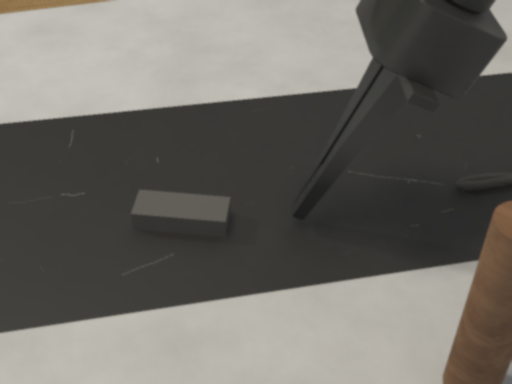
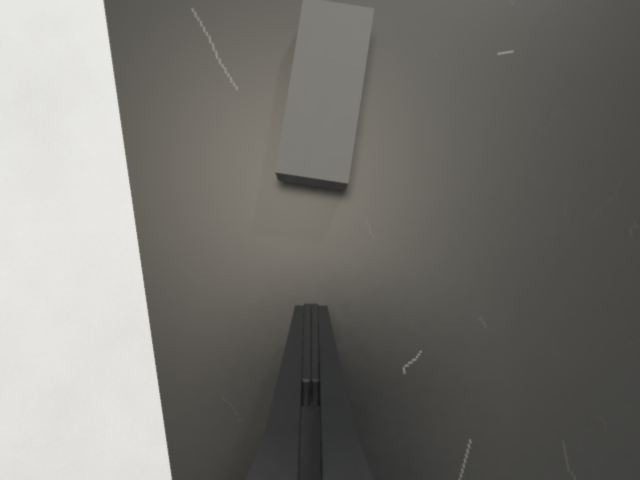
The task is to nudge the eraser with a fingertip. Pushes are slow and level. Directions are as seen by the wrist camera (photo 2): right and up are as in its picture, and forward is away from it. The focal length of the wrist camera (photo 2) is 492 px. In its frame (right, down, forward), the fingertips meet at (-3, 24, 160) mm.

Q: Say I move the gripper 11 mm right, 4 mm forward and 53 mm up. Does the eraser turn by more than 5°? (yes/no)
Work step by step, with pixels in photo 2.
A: The push goes from (311, 314) to (344, 152).
In photo 2, it goes mostly up.
The center of mass is at (324, 96).
The push's line passes right of the center of mass.
Pushing up, right of the center of mass, turns it counterclockwise.
Answer: yes
